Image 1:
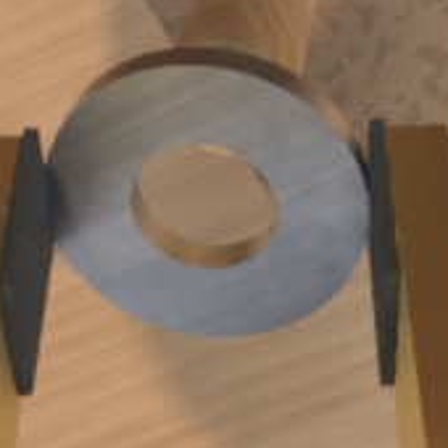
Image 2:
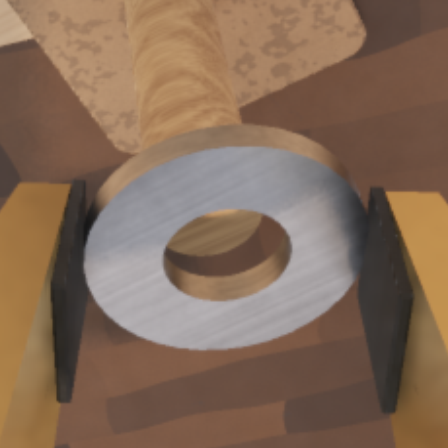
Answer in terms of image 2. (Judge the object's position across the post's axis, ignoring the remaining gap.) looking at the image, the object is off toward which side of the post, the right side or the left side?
the right side
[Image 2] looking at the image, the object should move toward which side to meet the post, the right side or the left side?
the left side
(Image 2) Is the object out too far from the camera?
No
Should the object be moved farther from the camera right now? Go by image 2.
Yes
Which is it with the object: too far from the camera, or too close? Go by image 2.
Too close to the camera, 5 mm.
